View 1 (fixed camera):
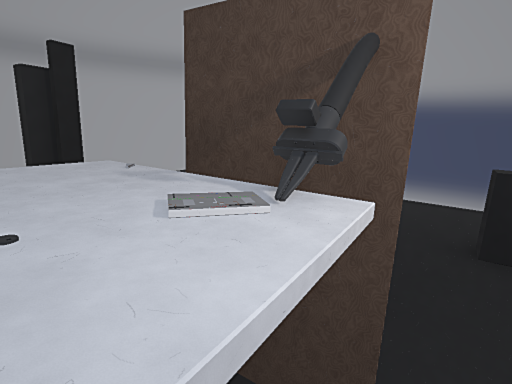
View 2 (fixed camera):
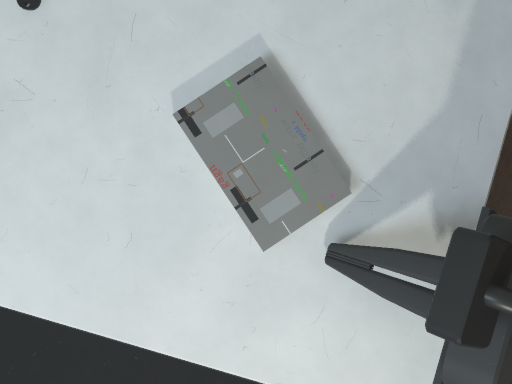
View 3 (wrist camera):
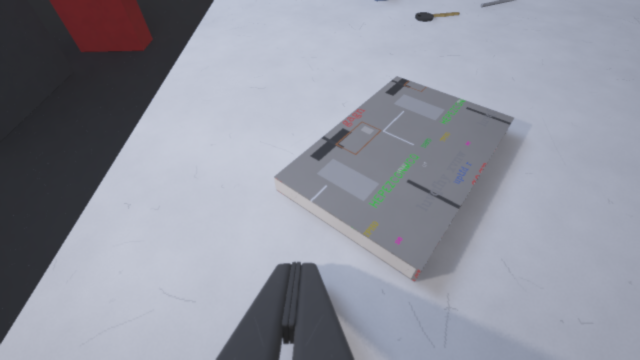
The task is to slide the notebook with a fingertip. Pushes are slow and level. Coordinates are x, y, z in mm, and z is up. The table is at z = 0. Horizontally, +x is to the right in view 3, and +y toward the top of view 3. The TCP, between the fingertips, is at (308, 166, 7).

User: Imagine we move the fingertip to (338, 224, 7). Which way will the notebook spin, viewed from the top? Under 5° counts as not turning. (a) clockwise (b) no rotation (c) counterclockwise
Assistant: a

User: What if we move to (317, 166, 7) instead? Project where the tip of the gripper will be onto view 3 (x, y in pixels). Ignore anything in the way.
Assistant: (317, 268)

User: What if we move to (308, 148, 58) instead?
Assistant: (280, 248)

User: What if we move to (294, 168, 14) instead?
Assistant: (264, 259)

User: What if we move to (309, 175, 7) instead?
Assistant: (299, 250)
